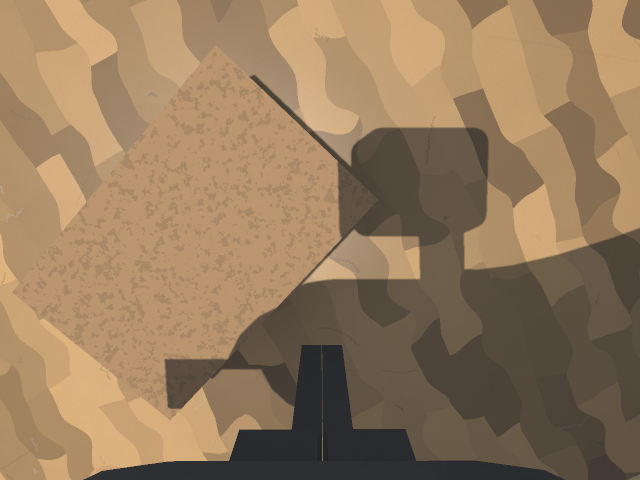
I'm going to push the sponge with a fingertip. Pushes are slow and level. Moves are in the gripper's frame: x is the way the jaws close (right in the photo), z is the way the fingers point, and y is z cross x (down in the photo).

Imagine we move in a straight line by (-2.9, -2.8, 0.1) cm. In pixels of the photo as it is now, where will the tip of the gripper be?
(235, 278)

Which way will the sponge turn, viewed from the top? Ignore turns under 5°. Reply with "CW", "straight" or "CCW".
straight

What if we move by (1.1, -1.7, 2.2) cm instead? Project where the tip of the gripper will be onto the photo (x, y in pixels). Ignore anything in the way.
(349, 289)

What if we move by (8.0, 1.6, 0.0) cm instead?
(550, 400)

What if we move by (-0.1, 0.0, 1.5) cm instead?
(319, 337)
